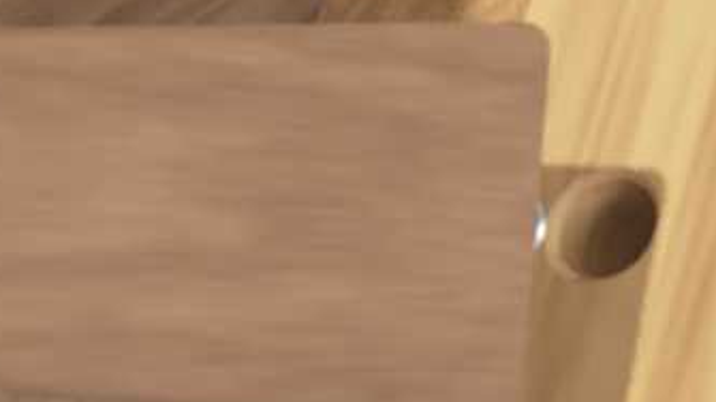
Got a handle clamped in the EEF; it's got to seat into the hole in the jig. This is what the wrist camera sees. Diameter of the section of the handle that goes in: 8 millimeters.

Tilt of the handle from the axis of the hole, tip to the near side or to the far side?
far side
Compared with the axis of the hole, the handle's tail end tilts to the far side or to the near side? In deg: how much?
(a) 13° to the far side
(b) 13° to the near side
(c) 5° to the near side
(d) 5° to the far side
b
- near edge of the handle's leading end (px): (544, 238)
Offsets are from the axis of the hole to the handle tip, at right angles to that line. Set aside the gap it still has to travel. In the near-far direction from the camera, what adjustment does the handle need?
Move it farther from the camera.
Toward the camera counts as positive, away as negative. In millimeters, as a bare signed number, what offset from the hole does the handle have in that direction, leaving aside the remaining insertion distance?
2
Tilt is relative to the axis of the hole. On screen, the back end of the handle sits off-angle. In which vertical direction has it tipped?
Down
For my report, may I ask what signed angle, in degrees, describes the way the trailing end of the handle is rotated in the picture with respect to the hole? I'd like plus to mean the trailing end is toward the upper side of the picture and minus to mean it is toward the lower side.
-15°
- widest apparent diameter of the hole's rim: 111 px
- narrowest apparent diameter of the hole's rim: 86 px
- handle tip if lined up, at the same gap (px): (505, 176)
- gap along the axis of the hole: 1.2 cm
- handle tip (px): (504, 220)
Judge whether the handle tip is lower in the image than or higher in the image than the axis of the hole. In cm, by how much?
0.3 cm lower
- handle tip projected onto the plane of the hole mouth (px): (600, 268)
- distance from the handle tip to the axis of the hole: 0.4 cm
